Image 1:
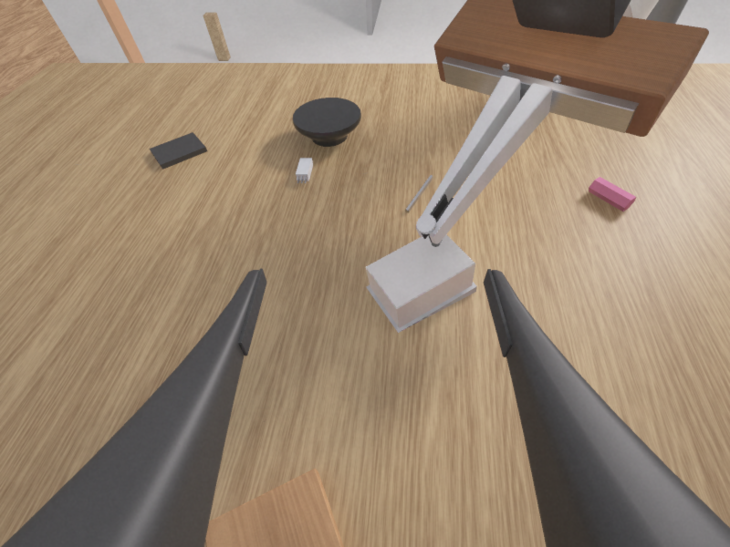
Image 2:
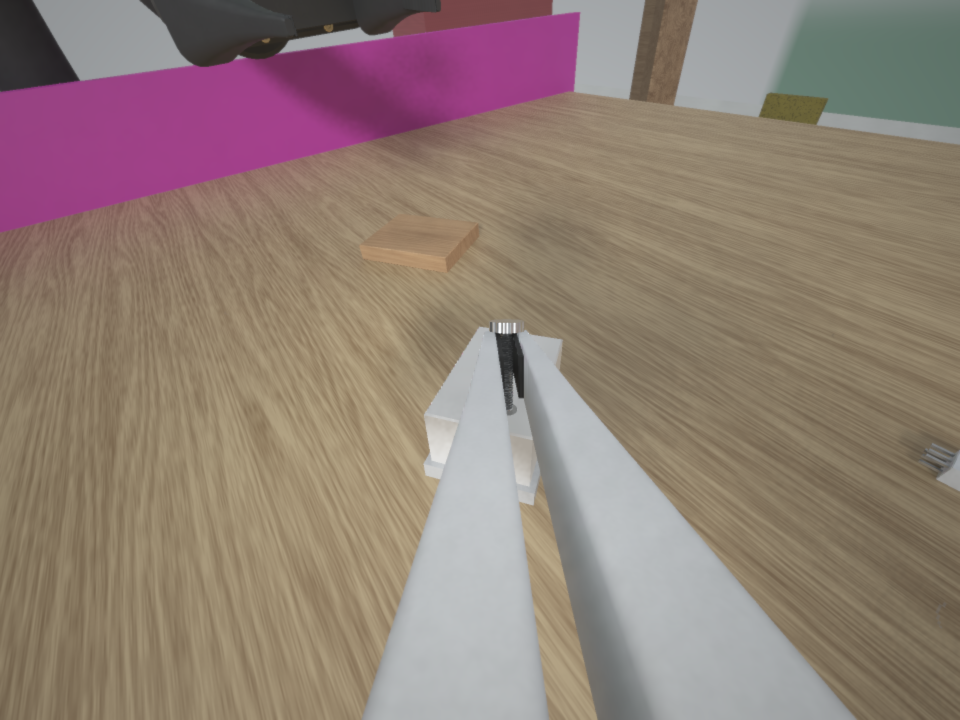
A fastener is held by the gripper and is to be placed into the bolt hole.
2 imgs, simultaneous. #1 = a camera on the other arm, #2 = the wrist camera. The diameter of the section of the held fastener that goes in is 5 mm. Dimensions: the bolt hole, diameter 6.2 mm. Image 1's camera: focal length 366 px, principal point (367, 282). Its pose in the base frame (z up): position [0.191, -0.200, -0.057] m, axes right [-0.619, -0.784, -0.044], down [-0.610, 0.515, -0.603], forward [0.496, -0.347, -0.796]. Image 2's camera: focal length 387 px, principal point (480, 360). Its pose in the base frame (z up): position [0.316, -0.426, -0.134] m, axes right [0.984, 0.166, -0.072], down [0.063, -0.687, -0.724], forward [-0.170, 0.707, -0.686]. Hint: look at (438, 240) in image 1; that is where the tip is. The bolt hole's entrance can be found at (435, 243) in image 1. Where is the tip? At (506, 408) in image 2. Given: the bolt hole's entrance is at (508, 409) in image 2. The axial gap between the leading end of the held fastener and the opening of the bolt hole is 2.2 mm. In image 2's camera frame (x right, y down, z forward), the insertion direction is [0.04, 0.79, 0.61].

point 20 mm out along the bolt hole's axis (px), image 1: (436, 223)
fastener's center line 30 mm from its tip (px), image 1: (426, 223)
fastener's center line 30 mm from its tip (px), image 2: (506, 324)
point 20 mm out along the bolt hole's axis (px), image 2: (509, 365)
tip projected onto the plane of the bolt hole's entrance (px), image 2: (506, 413)
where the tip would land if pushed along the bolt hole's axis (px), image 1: (438, 242)

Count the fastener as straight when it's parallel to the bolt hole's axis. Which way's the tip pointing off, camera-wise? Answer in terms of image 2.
Toward the camera.

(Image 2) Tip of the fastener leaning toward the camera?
Yes

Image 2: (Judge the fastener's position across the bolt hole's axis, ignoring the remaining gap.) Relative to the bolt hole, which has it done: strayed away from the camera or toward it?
toward

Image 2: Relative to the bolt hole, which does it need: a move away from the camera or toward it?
away

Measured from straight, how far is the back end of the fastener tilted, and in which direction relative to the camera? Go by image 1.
20°, toward the camera

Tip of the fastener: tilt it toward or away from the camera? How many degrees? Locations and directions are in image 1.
Toward, 20°
